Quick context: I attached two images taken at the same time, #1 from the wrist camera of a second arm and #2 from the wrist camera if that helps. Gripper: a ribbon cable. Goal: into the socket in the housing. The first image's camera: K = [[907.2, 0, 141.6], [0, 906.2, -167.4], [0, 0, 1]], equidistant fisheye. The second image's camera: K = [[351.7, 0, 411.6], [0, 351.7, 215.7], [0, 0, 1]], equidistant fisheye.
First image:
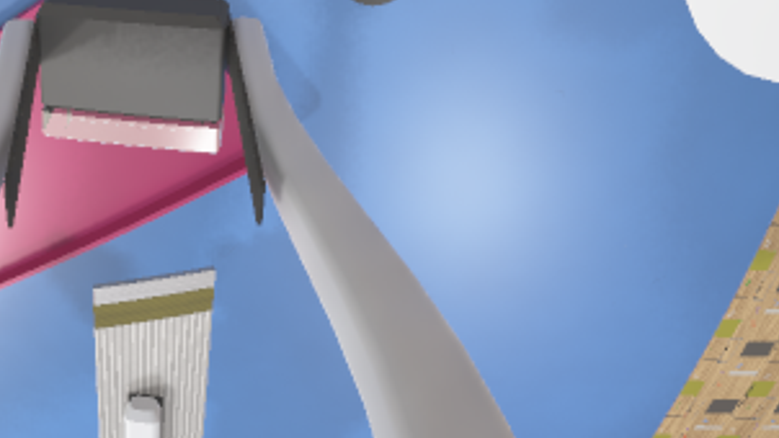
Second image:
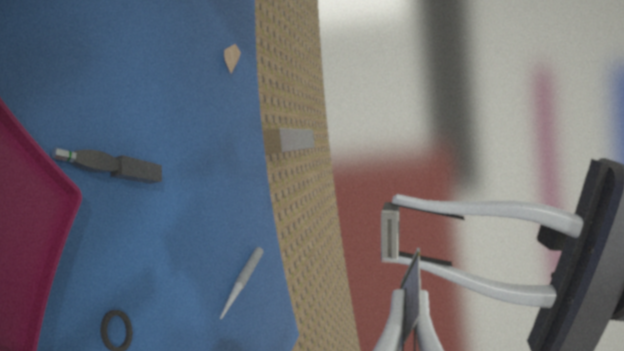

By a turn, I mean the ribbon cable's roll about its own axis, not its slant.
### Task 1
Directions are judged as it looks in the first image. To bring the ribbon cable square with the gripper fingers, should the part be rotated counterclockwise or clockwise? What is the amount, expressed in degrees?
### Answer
23° clockwise
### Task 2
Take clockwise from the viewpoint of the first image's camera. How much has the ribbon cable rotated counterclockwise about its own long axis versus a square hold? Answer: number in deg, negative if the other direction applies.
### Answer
23
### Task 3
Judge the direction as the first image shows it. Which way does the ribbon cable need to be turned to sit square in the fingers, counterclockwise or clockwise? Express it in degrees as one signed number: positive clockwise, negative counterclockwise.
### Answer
23
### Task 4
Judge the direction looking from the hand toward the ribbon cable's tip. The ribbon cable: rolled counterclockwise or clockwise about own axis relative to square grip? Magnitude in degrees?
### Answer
23° clockwise
